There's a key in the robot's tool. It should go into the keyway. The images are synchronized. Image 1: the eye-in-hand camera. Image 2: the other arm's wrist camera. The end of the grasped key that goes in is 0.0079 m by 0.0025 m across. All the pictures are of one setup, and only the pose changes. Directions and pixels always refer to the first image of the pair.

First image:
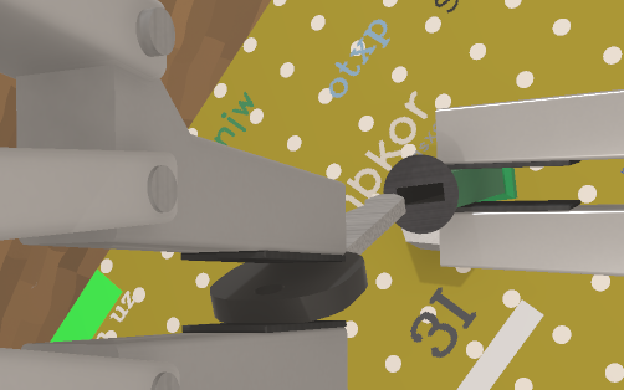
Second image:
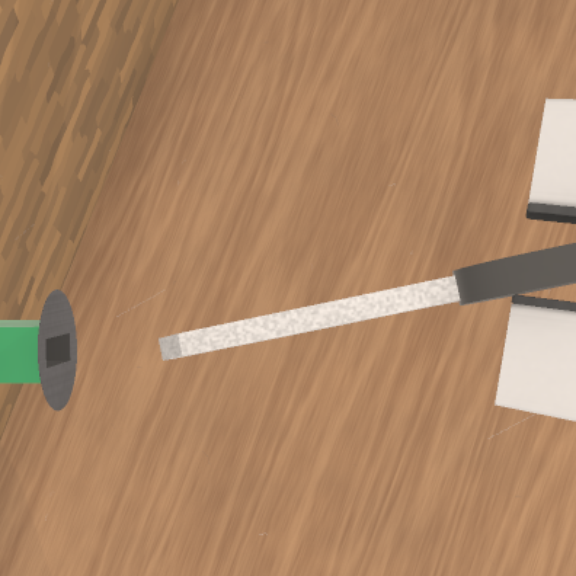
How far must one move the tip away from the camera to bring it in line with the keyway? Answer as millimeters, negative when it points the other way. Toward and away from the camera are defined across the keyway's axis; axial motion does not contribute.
-1
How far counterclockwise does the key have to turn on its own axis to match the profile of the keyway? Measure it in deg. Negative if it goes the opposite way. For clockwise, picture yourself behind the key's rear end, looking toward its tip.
4
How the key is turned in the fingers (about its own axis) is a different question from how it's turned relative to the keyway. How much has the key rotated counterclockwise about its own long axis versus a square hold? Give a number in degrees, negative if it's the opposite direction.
0

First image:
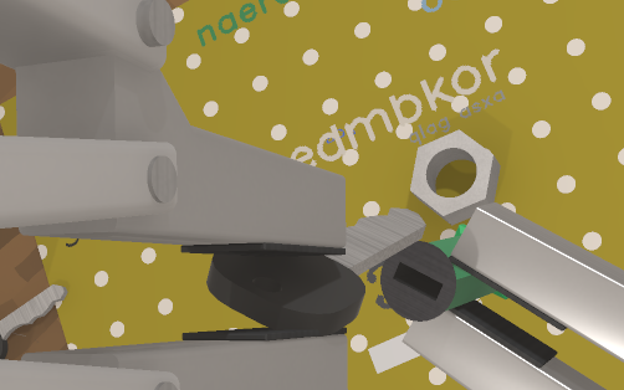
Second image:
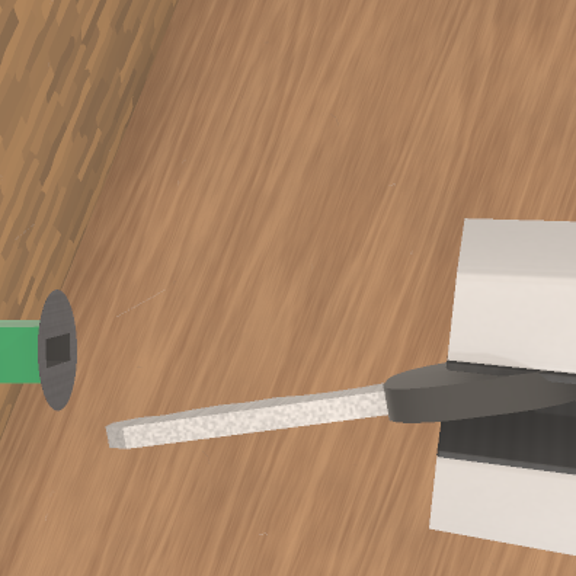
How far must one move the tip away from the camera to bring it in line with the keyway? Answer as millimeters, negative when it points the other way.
3
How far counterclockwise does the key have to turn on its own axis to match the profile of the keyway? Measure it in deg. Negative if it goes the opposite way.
-1
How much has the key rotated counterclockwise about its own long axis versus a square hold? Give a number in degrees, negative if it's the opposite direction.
-27

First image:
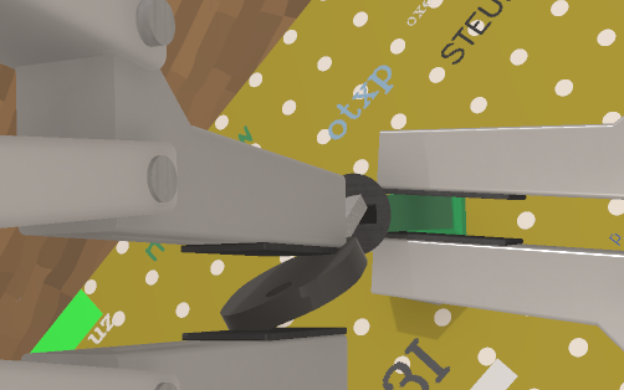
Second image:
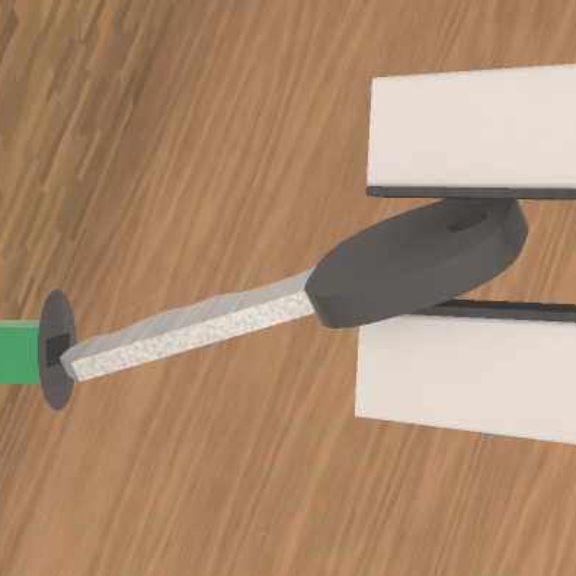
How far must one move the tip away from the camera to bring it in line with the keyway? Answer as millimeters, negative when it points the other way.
-1
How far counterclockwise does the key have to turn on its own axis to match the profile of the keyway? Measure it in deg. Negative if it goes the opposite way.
-20
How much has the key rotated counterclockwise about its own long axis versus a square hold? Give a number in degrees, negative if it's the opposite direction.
22

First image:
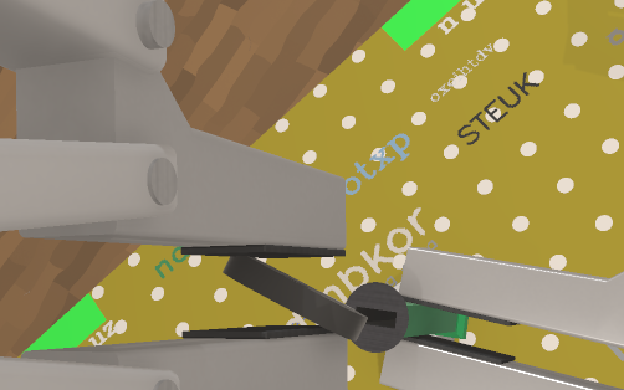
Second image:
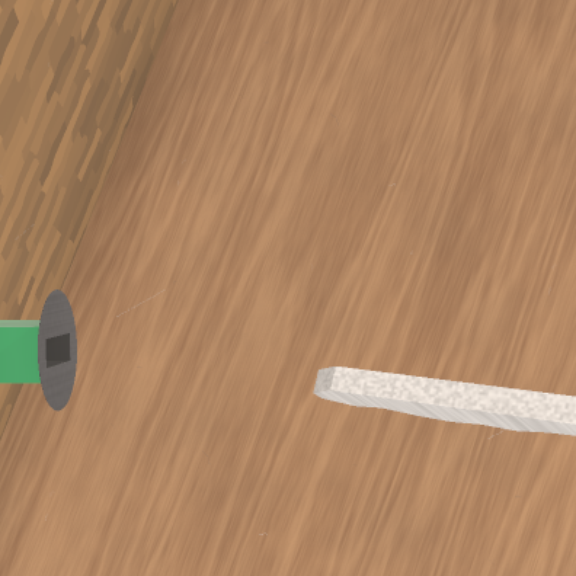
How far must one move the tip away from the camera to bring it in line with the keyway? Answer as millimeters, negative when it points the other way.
5
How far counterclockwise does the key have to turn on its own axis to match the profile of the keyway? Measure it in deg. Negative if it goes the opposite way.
20
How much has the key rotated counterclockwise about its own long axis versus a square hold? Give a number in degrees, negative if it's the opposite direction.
-28

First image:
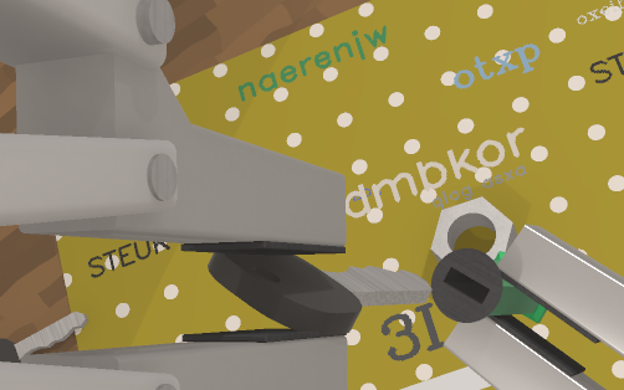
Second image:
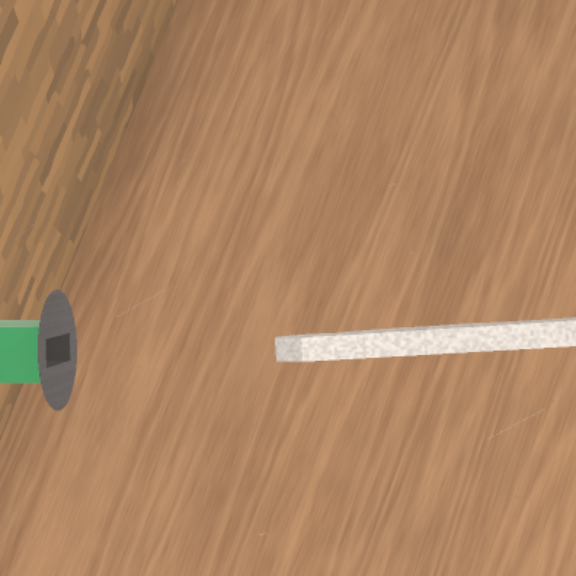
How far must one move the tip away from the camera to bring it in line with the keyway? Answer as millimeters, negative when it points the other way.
0
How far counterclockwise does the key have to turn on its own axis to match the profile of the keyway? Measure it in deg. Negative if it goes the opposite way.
1
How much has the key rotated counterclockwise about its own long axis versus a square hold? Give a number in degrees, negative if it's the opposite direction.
-31
